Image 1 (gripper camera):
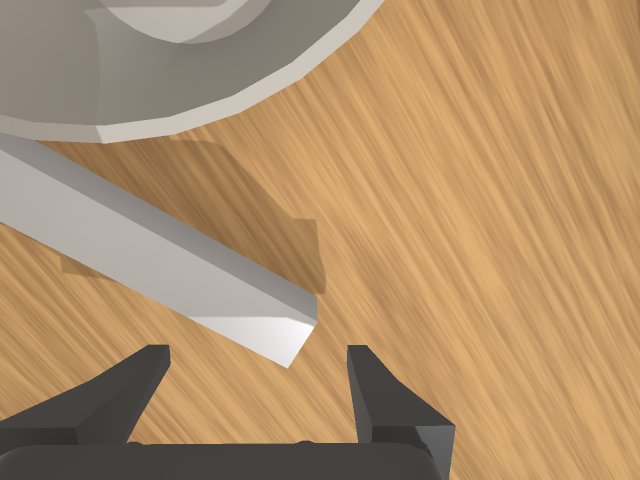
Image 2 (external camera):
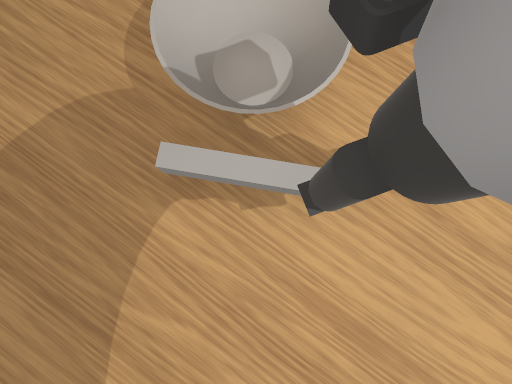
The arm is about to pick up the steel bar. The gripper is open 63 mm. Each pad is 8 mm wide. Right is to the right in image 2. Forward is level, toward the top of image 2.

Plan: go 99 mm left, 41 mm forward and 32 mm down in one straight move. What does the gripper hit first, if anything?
The steel bar
